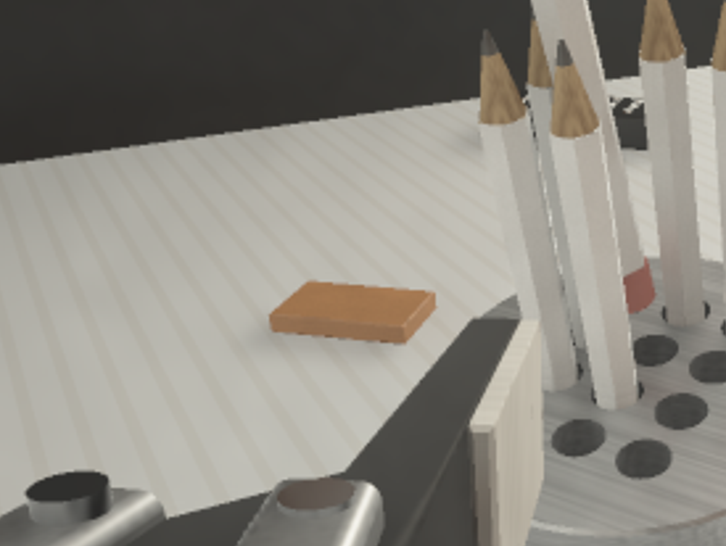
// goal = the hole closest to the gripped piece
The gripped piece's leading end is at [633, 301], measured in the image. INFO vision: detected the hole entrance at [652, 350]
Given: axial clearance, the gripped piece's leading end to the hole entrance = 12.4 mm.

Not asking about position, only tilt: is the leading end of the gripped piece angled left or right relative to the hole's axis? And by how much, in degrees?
right, 5°

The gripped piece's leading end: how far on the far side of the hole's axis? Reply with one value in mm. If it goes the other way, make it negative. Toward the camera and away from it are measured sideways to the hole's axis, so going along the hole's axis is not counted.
3

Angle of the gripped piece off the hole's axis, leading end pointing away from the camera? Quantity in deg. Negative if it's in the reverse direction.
2
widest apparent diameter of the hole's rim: 51 px
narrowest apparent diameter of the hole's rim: 31 px
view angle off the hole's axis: 52°
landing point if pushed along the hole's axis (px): [639, 343]
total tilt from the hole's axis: 5°
